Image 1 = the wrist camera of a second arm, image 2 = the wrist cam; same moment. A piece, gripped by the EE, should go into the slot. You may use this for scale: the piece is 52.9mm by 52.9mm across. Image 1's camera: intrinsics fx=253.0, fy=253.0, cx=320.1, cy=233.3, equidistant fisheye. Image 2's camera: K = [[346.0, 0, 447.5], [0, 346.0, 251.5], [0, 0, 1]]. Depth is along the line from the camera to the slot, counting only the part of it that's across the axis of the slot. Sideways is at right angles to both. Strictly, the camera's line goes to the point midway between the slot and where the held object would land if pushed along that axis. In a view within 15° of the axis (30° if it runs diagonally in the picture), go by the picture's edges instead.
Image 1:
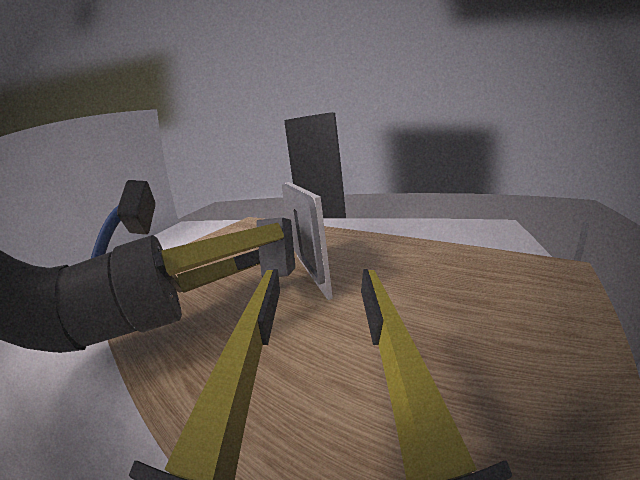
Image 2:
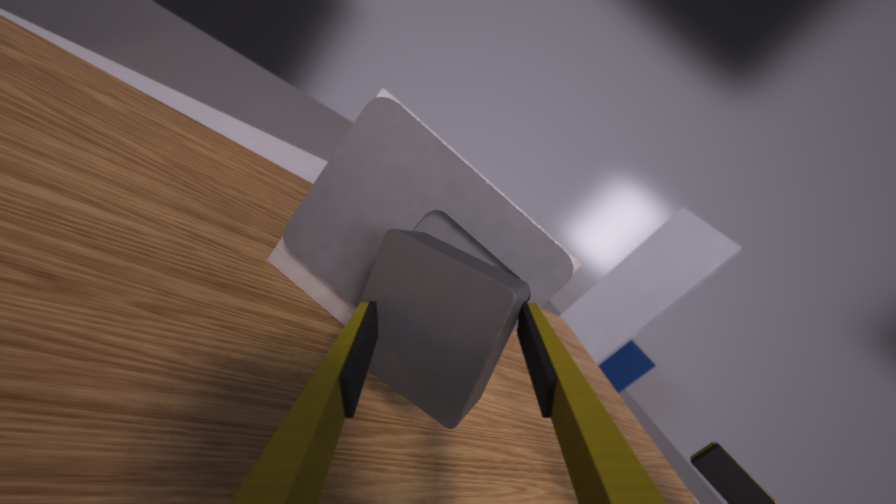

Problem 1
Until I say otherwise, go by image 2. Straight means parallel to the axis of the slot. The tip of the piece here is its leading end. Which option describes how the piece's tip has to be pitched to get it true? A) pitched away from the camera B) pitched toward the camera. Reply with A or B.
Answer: B
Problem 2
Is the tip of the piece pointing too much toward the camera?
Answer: No
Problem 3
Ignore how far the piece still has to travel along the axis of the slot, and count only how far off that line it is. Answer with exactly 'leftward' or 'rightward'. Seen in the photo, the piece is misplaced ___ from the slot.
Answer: rightward
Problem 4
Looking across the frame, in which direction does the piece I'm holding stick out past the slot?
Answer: To the right.
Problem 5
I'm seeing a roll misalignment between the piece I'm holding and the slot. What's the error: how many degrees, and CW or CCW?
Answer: 20° CCW
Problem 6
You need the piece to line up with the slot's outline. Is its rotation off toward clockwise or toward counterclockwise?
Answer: It's off toward counterclockwise.
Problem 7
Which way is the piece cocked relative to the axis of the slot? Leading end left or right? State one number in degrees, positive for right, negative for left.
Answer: 19
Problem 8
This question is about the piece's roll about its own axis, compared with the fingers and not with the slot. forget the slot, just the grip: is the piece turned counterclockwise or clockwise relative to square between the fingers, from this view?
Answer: clockwise
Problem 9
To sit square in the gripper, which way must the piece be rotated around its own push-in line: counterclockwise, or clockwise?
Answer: It must be rotated counterclockwise, by 25 degrees.
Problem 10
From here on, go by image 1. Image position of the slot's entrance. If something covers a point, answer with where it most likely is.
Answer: (304, 241)
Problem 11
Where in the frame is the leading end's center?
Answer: (289, 245)
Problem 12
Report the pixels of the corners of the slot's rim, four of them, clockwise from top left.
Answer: (293, 207), (309, 221), (318, 280), (300, 256)
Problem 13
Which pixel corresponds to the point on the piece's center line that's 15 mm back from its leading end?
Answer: (274, 246)
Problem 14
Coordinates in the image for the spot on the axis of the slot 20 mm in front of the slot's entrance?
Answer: (285, 246)
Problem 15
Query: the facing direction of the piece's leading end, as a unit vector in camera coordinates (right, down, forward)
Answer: [1.00, -0.09, -0.04]
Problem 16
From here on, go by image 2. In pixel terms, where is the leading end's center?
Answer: (447, 313)
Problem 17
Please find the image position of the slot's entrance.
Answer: (443, 294)
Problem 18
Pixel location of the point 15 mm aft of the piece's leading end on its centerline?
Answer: (431, 320)
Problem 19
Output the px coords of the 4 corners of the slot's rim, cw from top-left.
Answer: (434, 203), (537, 293), (450, 374), (358, 295)
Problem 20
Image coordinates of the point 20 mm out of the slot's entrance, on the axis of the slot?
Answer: (434, 313)
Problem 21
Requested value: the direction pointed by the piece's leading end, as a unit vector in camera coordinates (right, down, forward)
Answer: [0.41, 0.00, 0.91]
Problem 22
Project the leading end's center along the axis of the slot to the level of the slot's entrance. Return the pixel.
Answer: (454, 298)
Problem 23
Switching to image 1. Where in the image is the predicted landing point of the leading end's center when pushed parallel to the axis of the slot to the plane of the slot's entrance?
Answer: (305, 241)
